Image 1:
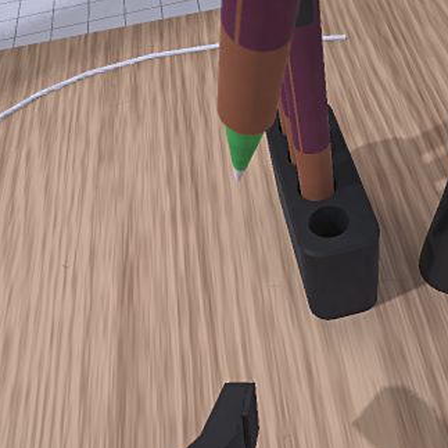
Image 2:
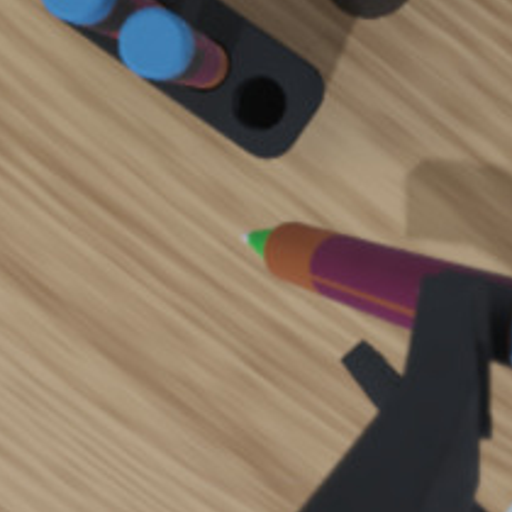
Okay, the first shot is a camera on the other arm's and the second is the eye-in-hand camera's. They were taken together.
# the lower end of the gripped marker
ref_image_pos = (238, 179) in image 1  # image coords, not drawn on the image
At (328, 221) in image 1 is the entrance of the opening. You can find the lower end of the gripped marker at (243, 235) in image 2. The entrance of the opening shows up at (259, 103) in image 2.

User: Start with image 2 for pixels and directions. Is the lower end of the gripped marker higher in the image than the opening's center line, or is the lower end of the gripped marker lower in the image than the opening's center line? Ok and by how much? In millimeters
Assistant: lower, 31 mm
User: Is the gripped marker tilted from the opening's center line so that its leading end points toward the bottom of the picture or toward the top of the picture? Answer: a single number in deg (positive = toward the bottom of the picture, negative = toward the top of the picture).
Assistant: -1
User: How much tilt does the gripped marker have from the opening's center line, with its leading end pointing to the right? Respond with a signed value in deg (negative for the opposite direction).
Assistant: -23
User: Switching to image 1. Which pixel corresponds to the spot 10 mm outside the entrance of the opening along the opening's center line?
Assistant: (327, 202)
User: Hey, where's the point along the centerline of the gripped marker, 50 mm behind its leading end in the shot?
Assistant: (255, 37)
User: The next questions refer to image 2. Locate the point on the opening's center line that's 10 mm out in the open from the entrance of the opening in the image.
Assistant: (257, 103)
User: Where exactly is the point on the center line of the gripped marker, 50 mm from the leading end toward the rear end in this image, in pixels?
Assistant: (332, 264)
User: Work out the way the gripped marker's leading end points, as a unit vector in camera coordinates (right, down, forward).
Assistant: [-0.50, -0.04, 0.86]
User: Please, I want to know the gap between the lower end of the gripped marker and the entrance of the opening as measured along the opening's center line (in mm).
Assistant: 44 mm
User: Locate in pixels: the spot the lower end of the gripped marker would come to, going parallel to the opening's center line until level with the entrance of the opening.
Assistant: (252, 216)
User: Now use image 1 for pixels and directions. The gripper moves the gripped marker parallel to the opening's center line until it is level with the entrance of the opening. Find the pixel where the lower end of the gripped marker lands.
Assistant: (265, 273)
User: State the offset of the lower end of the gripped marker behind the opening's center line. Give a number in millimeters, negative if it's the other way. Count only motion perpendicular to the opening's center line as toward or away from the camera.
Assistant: -18
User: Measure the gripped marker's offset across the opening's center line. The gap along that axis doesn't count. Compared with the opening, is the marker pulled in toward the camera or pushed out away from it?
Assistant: Pulled in
